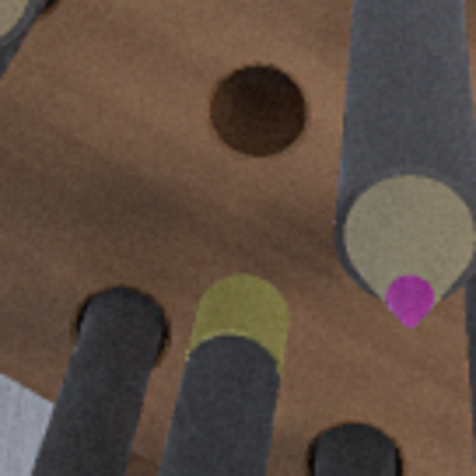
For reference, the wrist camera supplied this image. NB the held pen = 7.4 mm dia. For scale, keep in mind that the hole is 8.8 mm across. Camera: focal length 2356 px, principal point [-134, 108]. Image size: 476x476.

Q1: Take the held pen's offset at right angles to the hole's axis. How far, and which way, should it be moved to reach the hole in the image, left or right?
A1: 2.0 mm left
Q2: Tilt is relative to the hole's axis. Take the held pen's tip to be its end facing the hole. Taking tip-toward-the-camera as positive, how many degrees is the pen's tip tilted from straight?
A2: 2 degrees
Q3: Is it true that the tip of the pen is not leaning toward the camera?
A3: No
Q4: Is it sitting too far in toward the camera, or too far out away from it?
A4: Too far out away from it
